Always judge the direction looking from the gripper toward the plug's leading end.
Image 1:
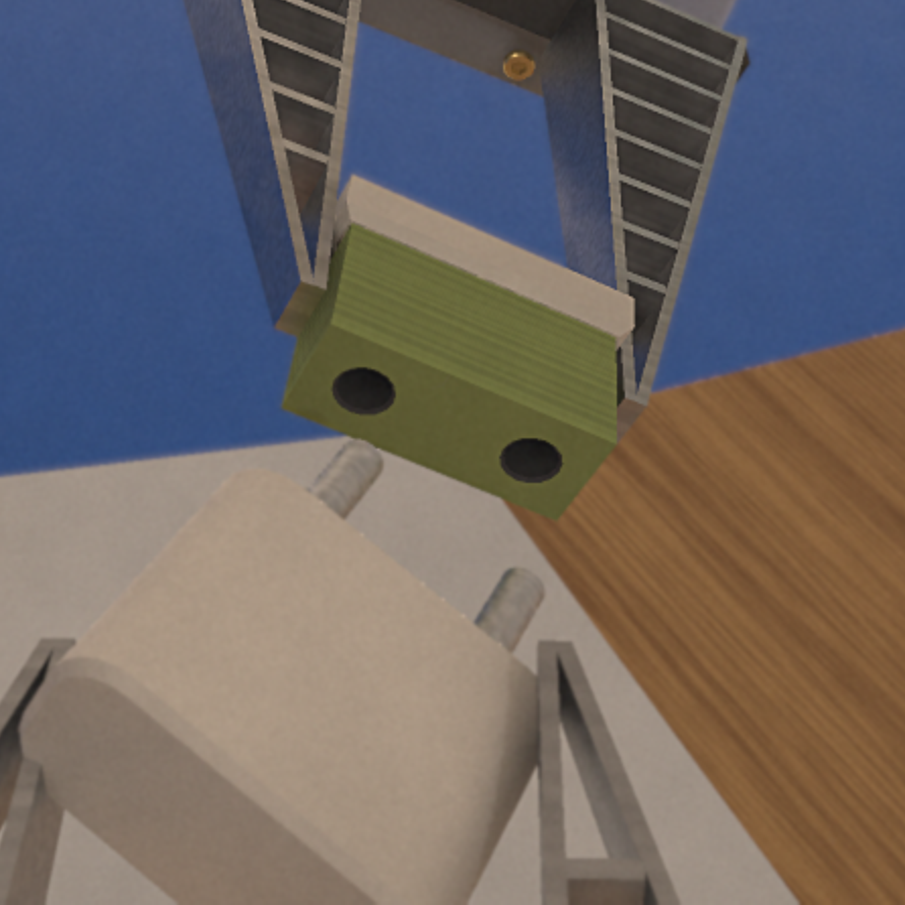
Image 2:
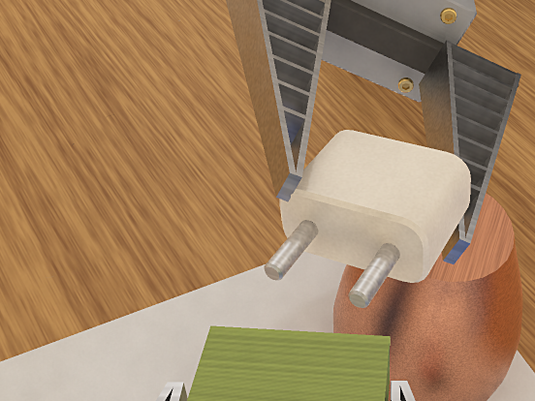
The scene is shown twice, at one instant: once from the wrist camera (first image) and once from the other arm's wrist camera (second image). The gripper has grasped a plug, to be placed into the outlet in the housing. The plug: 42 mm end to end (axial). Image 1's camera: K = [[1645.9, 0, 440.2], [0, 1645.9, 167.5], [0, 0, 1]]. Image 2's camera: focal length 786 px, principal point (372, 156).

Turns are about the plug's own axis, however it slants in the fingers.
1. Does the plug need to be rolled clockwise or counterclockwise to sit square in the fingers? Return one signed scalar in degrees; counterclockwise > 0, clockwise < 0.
+31

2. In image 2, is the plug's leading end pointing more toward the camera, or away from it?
toward
